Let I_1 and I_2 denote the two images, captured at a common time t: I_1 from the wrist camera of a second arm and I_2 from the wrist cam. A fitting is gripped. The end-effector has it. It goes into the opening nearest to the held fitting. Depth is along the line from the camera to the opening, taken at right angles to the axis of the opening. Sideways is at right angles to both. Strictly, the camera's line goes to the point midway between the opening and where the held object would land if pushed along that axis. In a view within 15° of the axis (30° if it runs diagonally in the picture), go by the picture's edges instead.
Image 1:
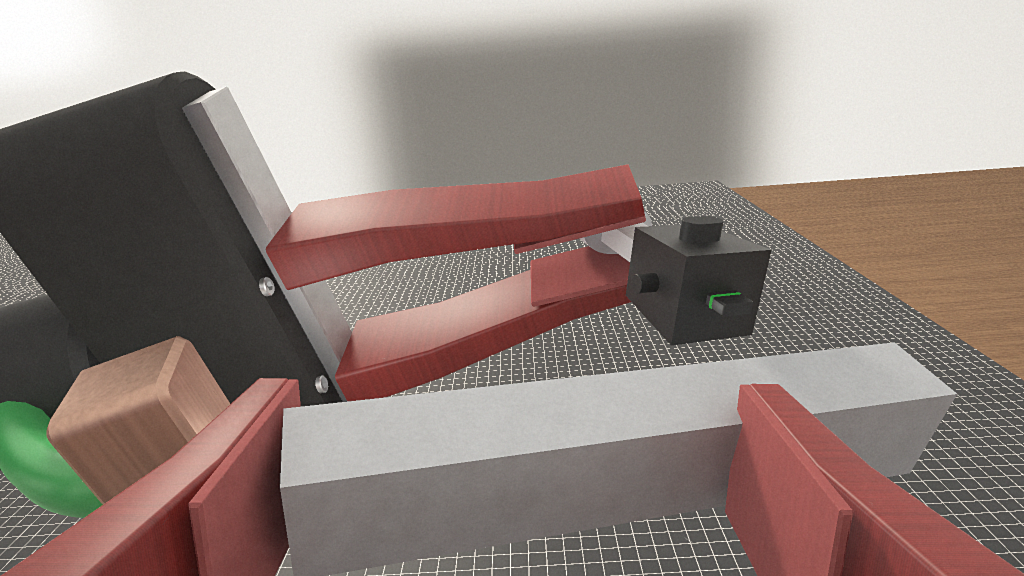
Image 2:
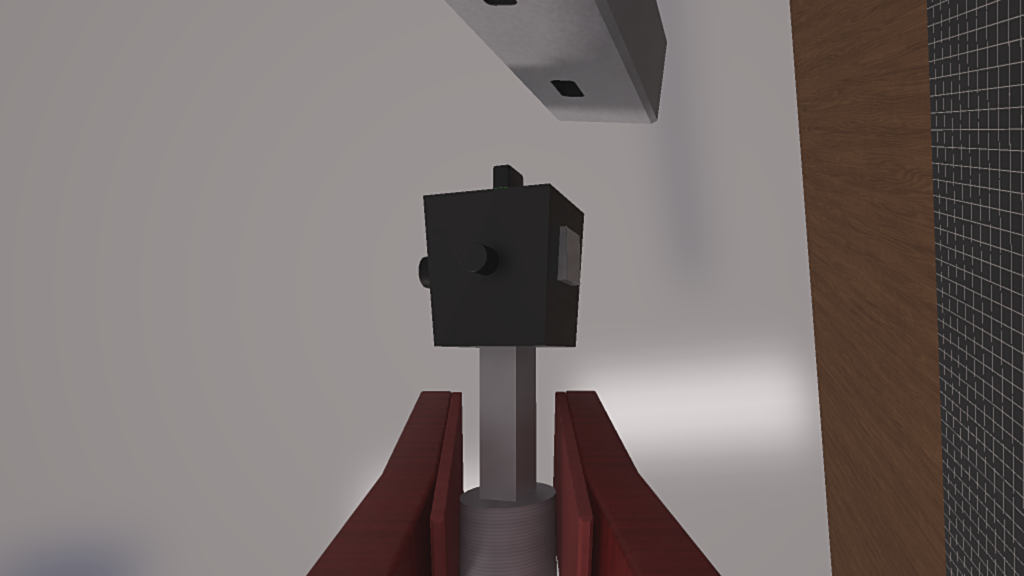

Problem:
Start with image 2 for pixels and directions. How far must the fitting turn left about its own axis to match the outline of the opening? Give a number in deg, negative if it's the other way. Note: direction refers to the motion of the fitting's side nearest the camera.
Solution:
-1

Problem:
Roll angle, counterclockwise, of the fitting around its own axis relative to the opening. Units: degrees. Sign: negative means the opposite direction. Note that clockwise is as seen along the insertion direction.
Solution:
1

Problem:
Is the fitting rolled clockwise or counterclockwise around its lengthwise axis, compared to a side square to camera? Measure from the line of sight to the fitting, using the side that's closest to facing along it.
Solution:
counterclockwise

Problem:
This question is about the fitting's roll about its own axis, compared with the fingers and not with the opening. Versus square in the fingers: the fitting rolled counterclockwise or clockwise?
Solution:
counterclockwise

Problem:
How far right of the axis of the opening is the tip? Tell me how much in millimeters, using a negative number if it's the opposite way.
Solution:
-8

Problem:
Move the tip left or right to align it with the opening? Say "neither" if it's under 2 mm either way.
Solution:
right

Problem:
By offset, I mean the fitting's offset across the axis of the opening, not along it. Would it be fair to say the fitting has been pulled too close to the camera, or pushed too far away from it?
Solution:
pulled

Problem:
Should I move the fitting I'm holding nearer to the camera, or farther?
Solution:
I should move it farther.

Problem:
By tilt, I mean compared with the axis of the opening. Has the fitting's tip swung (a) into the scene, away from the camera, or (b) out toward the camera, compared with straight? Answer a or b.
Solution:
a

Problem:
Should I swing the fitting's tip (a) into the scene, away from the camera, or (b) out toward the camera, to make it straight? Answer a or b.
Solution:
b

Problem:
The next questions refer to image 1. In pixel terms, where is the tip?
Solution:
(738, 309)

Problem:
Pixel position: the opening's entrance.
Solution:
(786, 381)

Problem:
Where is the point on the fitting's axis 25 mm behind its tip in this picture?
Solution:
(671, 265)

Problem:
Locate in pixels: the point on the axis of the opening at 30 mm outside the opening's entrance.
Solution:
(709, 297)

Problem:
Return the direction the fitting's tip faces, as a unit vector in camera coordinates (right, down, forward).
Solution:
[0.33, 0.39, -0.86]

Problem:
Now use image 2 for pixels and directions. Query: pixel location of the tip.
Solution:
(508, 171)

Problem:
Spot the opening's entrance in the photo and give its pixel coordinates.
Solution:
(567, 88)

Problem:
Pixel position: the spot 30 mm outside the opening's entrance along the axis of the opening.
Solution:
(545, 267)

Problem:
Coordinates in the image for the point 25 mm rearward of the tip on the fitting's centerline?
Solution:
(508, 322)

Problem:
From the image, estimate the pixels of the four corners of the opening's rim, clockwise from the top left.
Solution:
(549, 80), (573, 80), (584, 96), (563, 96)

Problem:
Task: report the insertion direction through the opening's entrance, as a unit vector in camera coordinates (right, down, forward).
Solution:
[0.12, -0.99, -0.01]

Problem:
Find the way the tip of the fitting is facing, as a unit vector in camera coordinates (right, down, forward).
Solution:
[0.00, -0.99, 0.11]

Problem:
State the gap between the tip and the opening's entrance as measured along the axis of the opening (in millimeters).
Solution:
15

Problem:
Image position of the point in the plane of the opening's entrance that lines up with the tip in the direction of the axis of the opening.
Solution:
(519, 80)

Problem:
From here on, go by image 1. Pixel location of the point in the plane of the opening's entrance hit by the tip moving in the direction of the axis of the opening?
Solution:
(781, 354)

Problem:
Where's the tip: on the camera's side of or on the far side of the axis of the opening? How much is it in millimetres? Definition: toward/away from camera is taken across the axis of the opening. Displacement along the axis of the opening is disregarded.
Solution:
8 mm to the camera's side

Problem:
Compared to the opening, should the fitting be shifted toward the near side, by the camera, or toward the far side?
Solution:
Toward the far side, 8 mm.

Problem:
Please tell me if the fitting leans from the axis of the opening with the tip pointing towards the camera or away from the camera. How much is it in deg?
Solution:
3° towards
